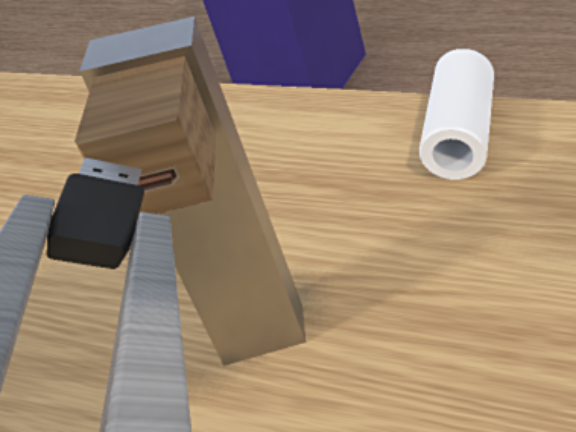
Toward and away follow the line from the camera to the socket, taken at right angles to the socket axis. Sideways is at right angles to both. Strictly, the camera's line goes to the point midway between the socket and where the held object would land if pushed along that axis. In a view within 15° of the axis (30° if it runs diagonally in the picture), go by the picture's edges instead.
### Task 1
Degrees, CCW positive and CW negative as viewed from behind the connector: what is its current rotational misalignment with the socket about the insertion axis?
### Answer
-31°
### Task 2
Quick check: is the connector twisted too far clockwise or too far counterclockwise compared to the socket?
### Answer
clockwise
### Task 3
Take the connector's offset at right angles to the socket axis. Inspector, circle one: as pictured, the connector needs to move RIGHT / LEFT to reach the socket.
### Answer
Right
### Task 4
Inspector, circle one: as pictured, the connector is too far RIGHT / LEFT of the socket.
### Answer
Left
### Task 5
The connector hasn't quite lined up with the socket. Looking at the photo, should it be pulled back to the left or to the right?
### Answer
It should be pulled back to the right.
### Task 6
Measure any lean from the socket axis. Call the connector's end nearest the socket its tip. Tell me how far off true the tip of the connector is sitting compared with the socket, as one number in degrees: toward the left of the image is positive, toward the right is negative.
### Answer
-3°
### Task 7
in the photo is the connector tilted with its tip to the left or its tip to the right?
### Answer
right
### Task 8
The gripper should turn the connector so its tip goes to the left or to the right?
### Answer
So the tip goes to the left.
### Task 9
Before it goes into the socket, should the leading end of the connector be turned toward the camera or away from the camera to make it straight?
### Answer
away
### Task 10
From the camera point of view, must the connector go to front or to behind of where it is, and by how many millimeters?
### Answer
To behind, 6.7 mm
